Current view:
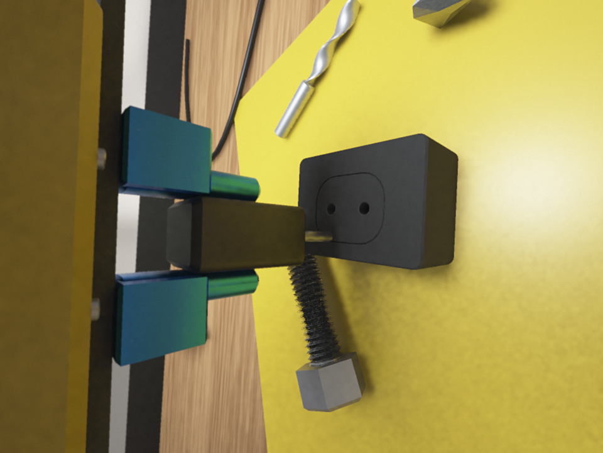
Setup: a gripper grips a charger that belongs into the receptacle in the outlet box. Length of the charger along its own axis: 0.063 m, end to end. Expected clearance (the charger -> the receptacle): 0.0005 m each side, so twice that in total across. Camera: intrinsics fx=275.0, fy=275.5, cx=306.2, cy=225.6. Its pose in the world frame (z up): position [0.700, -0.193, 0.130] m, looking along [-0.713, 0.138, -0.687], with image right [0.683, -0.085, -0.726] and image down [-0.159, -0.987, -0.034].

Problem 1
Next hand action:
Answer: Swing the charger's back end 2 deg towards the camera, pivoting on its leading end. Turn it 3 deg clockwise, as seen from its back end. Shift the charger 13.8 mm up in the image and 14.8 mm towards the camera. Then guide it straight in.
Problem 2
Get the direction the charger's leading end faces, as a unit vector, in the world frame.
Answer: [0.04, -0.01, -1.00]
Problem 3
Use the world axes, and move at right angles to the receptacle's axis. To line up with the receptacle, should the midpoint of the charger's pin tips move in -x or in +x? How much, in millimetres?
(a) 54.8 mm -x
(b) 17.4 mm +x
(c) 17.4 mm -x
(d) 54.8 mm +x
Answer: b
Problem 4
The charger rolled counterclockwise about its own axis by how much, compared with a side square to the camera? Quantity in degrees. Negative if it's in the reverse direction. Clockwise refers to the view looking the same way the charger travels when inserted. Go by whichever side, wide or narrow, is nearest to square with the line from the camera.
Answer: 0
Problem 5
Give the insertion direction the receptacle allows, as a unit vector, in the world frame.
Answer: [0.00, 0.00, -1.00]
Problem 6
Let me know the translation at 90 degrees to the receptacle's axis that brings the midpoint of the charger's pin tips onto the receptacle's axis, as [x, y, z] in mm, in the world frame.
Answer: [17.4, 10.3, 0.0]
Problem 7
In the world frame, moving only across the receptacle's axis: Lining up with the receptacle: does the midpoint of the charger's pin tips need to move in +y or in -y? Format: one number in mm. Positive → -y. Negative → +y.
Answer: -10.3
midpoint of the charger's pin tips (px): (315, 236)
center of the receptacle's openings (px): (346, 208)
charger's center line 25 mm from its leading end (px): (272, 235)
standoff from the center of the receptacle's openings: 3.5 mm
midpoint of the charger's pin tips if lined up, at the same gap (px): (341, 208)
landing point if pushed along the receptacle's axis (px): (320, 236)
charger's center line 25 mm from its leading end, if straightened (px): (274, 235)
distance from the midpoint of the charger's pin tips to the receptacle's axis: 20.2 mm
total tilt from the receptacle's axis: 2 deg
